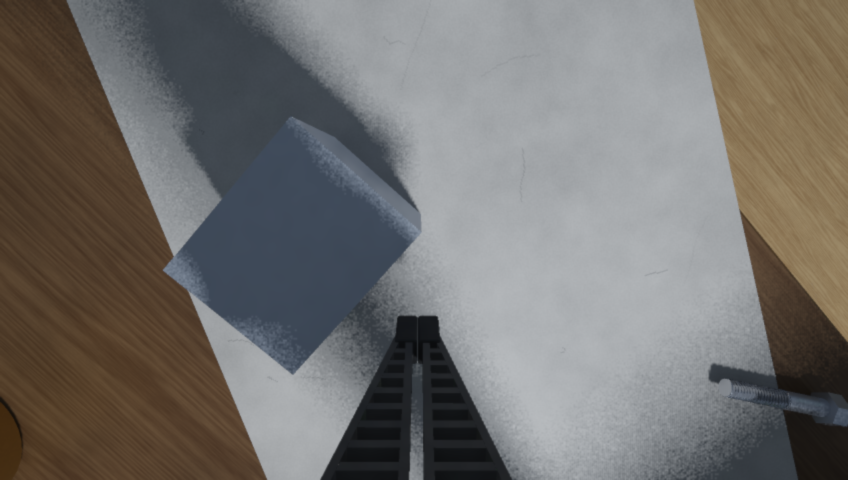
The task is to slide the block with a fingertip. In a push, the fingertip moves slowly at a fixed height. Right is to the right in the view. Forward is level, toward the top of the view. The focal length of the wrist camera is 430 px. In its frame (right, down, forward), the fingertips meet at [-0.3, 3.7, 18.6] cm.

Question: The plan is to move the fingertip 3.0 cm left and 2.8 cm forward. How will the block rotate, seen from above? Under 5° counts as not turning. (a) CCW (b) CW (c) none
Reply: c

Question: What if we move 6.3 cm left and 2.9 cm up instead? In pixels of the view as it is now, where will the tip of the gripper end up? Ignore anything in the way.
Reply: [245, 354]

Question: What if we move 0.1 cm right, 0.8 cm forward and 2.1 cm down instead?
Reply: [420, 294]

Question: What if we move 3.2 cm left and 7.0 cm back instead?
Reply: [347, 474]
